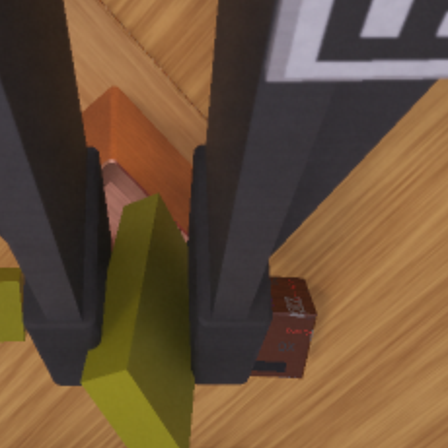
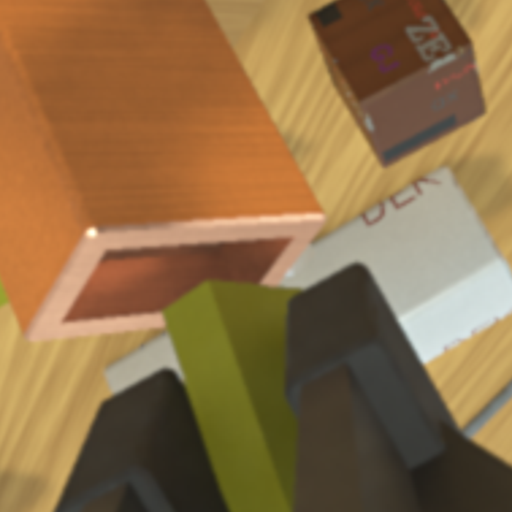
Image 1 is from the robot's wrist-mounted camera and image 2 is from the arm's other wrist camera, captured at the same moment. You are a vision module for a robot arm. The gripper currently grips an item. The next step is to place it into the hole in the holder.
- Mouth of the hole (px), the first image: [130, 246]
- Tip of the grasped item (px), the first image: [164, 241]
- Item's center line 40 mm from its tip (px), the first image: [138, 410]
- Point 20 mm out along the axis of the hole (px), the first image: [130, 305]
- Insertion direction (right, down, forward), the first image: [-0.01, -0.53, 0.85]
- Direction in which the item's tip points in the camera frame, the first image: [0.12, -0.61, 0.78]
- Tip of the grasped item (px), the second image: [245, 300]
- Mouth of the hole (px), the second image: [180, 278]
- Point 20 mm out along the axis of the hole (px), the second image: [256, 434]
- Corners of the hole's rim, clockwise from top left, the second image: [105, 249], [295, 236], [245, 304], [60, 323]
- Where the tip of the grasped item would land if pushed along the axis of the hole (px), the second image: [209, 229]
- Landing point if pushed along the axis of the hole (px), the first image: [162, 216]

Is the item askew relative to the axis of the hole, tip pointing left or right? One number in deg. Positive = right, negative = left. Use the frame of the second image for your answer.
6

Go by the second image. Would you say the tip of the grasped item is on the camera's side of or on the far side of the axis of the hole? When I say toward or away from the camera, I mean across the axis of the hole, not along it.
Camera's side

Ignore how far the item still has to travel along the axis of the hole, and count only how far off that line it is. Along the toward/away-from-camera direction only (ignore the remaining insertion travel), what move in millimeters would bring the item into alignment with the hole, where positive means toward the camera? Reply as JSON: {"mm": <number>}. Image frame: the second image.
{"mm": -7.0}

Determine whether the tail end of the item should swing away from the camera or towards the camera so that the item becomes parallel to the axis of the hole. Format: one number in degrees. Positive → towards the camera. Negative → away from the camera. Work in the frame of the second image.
7

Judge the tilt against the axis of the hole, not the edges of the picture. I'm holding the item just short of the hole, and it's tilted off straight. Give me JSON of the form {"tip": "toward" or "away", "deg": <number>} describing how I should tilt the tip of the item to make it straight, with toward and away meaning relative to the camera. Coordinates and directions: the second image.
{"tip": "away", "deg": 7}

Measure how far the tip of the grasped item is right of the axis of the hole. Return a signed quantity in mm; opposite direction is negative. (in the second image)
5.1

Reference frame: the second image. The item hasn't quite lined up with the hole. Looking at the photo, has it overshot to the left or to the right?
It has overshot to the right.

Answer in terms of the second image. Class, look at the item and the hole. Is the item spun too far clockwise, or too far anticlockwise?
clockwise

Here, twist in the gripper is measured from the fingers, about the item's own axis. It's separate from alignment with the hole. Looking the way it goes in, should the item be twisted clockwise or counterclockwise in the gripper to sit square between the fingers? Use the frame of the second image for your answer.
It should be twisted clockwise in the gripper.

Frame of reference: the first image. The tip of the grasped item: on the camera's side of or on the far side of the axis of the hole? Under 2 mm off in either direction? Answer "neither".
Camera's side

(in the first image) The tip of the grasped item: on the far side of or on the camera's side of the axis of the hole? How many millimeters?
Camera's side, 5.9 mm
